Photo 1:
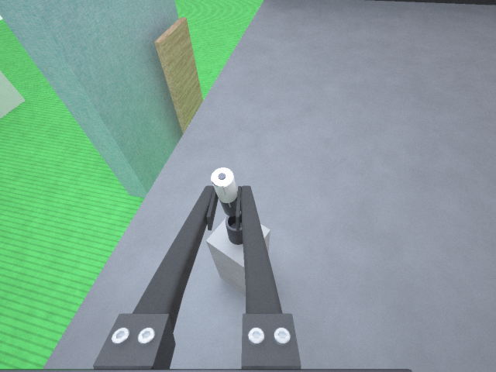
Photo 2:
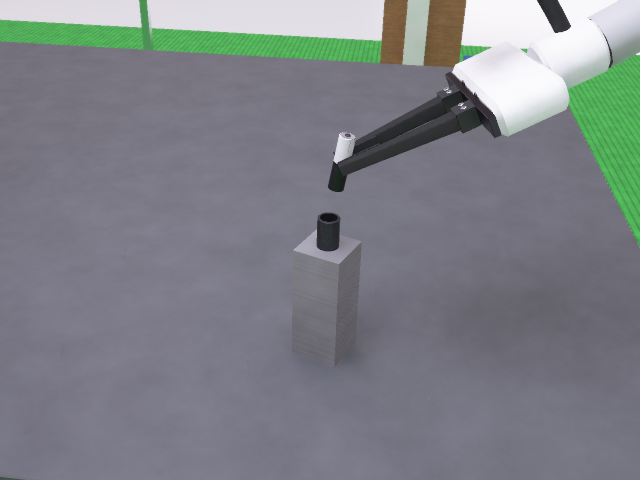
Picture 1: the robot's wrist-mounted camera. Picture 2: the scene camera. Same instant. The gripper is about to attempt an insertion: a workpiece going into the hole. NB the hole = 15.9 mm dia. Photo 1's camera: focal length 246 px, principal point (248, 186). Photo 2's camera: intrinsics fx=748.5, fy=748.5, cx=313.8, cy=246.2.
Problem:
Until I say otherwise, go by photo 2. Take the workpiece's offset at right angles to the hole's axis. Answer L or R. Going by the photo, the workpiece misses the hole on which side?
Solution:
R
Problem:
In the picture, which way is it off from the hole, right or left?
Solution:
right
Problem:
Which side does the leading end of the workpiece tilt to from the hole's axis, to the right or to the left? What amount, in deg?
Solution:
9° left
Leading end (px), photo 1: (232, 208)
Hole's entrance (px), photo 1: (236, 220)
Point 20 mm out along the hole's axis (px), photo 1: (234, 209)
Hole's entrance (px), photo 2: (328, 217)
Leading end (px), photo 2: (335, 188)
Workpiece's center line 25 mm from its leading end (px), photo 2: (341, 162)
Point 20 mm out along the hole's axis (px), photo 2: (329, 197)
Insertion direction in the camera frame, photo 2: [-0.02, 0.86, 0.51]
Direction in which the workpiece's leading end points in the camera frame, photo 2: [-0.19, 0.83, 0.52]
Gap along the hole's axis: 29 mm
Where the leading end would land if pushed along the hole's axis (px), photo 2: (334, 217)
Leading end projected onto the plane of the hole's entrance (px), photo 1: (235, 225)
